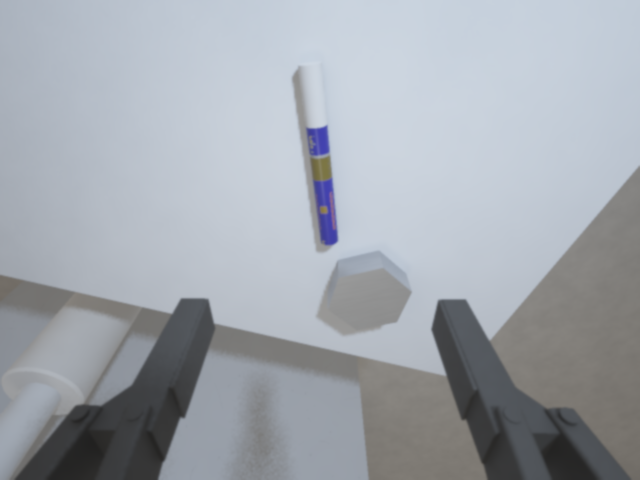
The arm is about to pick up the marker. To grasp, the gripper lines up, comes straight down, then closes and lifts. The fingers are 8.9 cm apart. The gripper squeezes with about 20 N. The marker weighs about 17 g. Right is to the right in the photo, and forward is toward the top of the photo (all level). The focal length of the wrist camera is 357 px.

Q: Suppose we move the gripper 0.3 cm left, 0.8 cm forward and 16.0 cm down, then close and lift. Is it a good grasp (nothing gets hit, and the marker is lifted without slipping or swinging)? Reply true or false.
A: true

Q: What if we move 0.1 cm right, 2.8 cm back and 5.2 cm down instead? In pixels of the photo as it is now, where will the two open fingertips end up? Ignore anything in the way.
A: [245, 284] and [402, 284]

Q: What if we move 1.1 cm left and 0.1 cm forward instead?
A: [184, 311] and [407, 312]
